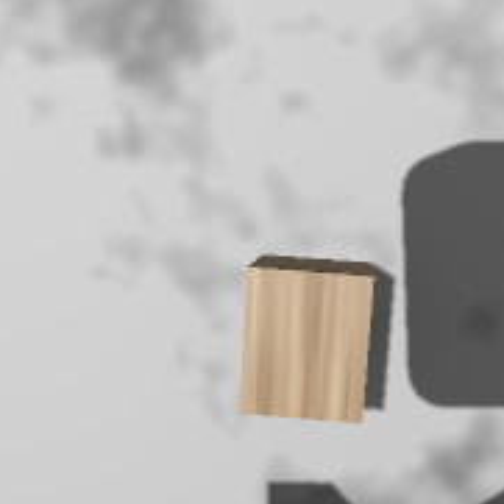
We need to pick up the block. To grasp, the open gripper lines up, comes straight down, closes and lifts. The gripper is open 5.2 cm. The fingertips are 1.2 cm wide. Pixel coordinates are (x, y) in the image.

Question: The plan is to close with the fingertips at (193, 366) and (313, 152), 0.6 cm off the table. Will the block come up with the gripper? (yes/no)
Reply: no
